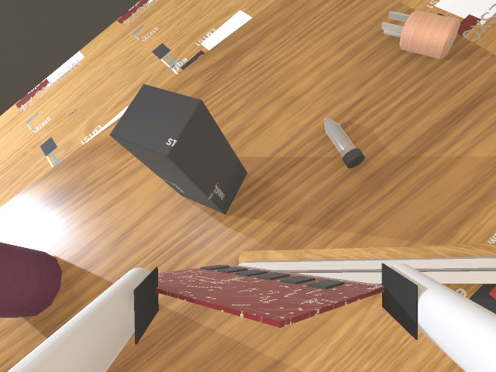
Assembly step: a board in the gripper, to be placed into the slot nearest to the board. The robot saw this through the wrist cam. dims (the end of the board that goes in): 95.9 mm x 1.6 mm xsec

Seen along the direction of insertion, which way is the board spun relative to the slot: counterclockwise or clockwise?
It's spun clockwise.

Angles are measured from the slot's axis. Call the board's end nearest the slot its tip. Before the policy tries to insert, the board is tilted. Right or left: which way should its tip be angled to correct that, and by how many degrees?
Left, 30 degrees

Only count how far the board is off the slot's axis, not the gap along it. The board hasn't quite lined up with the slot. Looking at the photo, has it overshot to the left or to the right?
It has overshot to the left.

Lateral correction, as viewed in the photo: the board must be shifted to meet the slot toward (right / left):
Right

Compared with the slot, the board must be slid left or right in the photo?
Right

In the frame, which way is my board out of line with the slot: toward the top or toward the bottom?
top

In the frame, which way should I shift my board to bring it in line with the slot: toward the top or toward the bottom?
bottom

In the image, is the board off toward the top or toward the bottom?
Top
